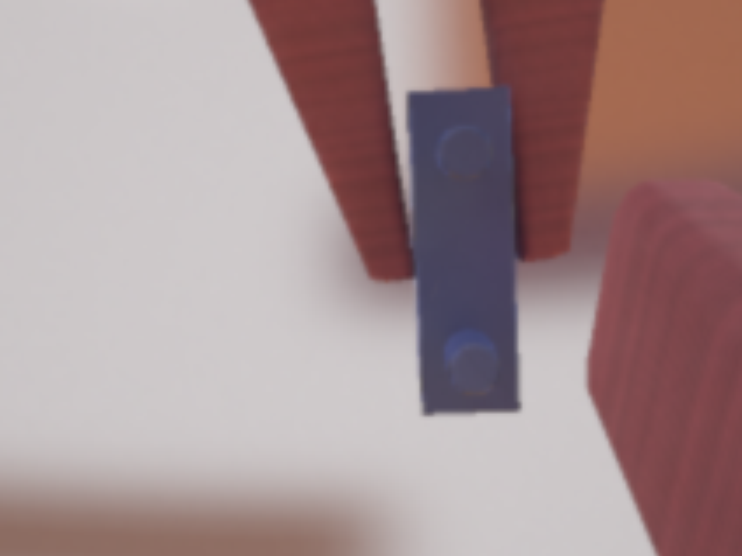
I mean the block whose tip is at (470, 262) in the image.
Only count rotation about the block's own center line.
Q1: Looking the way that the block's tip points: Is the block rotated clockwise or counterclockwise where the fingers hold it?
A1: Counterclockwise
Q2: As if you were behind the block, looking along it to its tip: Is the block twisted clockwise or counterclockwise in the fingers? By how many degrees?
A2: Counterclockwise, 5°
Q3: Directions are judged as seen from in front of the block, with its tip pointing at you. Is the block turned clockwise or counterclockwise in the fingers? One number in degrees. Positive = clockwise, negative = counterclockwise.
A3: 5
